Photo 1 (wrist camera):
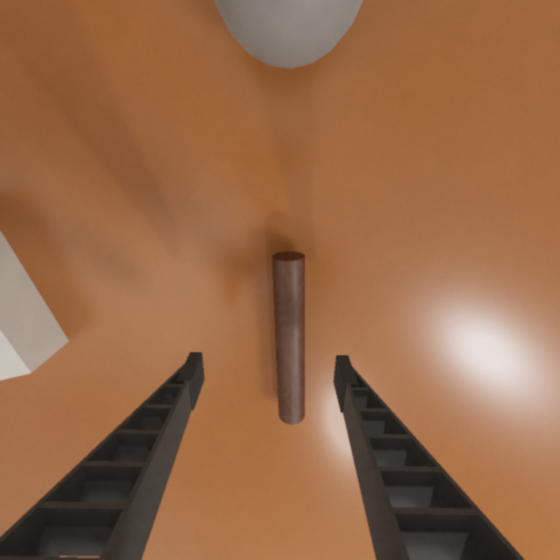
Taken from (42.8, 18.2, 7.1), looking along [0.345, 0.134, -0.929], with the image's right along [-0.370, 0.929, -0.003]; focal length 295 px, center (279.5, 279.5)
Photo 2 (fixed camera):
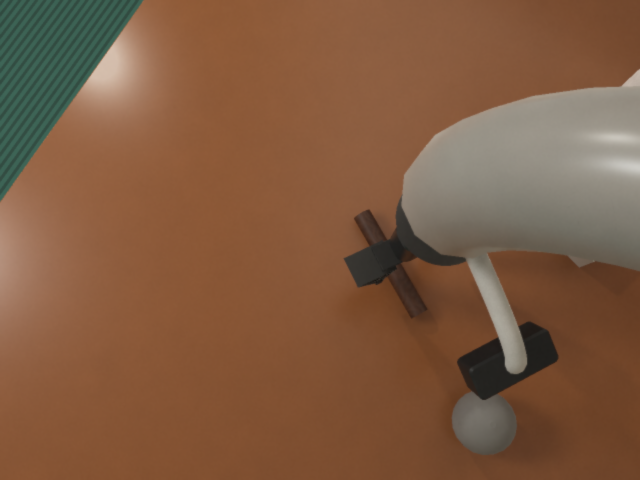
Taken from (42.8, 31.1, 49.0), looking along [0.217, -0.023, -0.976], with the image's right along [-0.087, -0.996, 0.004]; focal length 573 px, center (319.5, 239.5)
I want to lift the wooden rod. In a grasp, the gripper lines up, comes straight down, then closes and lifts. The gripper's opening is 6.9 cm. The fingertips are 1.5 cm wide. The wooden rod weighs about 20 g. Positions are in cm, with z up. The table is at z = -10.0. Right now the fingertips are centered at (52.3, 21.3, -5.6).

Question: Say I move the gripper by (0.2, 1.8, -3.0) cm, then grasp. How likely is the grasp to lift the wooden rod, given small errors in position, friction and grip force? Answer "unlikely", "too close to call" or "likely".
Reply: too close to call

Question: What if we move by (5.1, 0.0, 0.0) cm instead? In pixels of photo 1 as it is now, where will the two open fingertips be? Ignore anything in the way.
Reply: (179, 432) and (296, 434)

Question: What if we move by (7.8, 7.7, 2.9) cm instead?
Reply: (283, 546) and (406, 548)
